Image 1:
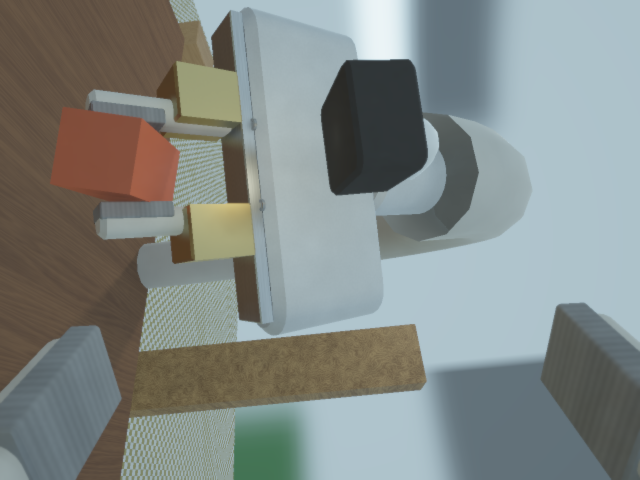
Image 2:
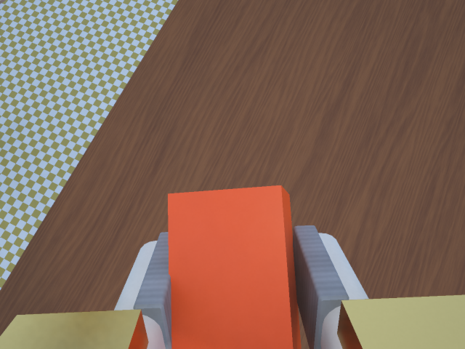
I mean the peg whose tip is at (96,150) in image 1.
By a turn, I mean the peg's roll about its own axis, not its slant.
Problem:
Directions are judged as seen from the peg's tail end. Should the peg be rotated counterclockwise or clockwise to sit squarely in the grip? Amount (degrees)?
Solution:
clockwise, 13.7 degrees

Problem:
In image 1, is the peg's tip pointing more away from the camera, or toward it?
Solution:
toward
